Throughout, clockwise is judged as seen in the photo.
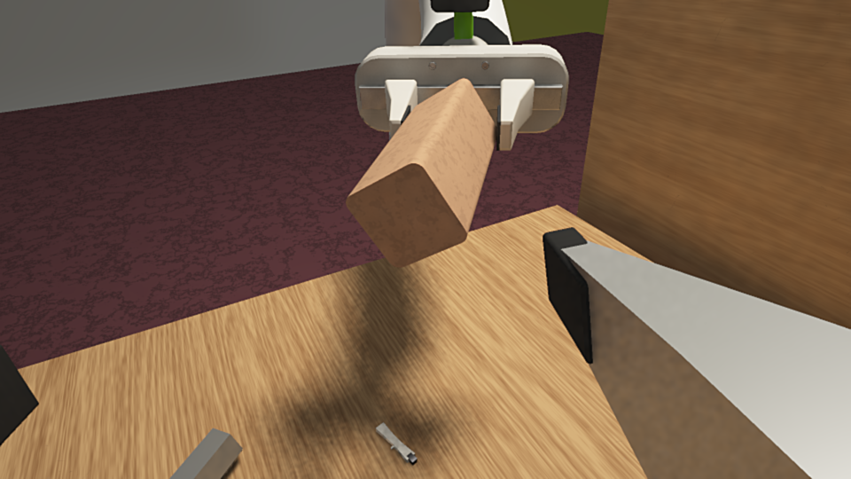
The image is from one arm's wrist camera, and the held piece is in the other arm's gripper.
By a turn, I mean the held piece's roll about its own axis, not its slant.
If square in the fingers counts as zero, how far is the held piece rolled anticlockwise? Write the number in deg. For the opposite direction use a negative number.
31.6
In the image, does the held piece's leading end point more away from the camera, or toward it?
toward
